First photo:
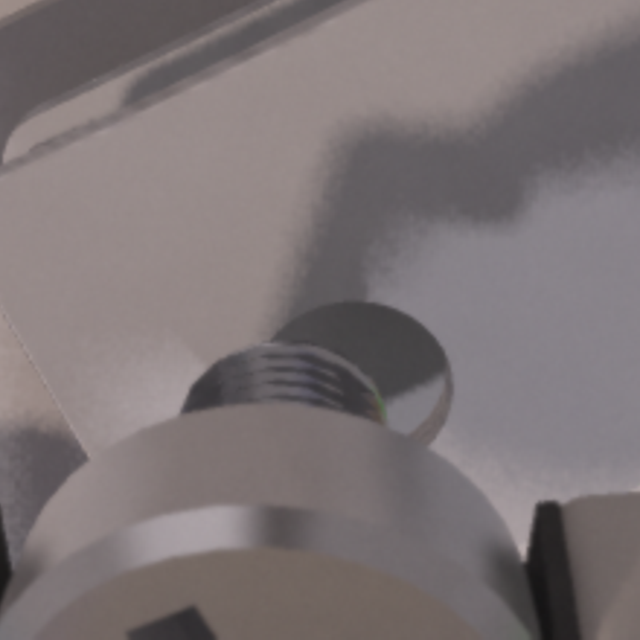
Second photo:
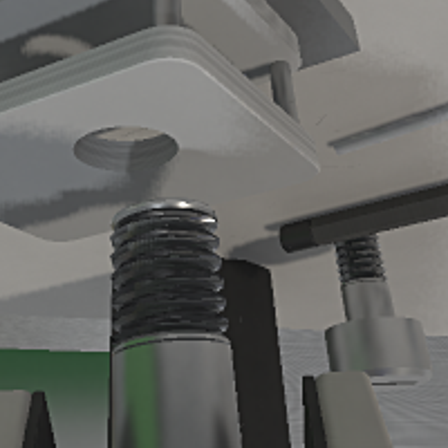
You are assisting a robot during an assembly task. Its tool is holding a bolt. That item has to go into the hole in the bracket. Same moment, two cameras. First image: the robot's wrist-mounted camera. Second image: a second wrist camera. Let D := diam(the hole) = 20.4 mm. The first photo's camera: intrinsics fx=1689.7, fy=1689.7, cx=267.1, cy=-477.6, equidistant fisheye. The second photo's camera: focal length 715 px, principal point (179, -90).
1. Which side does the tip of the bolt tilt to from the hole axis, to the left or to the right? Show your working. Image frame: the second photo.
Tip at (163, 216)
30 mm back along its center line: (175, 415)
If it were straight, that would be at (168, 416)
The difference has a component of 7.0 px to the right
At about 6.47 px/mm, that's 7.0 / 6.47 = 1.1 mm
Its back end leans asin(1.1 / 30) = 2° that way, so its tip points to the left
So: left

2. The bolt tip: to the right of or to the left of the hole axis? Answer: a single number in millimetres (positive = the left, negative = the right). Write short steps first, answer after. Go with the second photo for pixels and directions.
Tip at (163, 216), hole at (126, 150)
Gap along the axis ≈ 12.5 mm
Pushed straight in, it lands at (162, 151)
Its miss has a component of 36.2 px to the right
Scale that way ≈ 5.17 px/mm
Offset = 36.2 / 5.17 = 7.0 mm
So: -7.0

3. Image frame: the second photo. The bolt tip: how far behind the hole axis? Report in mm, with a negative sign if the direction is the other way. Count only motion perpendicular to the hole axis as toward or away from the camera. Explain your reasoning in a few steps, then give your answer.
The second photo: tip at (163, 216), hole at (126, 150)
The first photo: tip at (284, 429), hole at (352, 392)
Let g be the gap along the axis, d the offset away from the second photo's camera, and s the offset to the right in the second photo
s ≈ 7.0 mm
In the second photo it looks 11.7 mm out along the axis: 0.92 g + 0.4 d - 0.01 s = 11.7
In the first photo it looks 2.8 mm out along the axis: 0.4 g - 0.89 d - 0.21 s = 2.8
Solving: g = 12.4 mm, d = 0.8 mm
So: 0.8

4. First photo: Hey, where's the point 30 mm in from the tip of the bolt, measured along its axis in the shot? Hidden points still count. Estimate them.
(274, 583)

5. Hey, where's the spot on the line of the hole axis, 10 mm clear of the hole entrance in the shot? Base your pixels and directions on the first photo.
(357, 432)

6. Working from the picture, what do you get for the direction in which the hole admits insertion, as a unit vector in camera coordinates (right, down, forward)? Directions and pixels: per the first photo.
[0.00, 0.11, 0.99]

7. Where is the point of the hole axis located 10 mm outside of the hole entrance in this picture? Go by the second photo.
(125, 202)

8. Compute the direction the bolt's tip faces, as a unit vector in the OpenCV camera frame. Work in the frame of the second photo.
[-0.07, -0.73, 0.67]

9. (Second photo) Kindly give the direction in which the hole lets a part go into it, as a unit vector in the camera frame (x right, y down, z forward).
[-0.04, -0.74, 0.67]

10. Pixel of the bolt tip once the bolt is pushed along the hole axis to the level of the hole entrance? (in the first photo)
(283, 379)

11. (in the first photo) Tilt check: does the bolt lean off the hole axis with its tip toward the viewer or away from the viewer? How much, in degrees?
0 degrees

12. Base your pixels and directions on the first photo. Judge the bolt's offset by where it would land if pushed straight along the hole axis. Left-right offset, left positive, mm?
6.7 mm

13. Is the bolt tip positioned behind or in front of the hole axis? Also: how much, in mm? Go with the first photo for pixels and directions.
in front, 2.0 mm
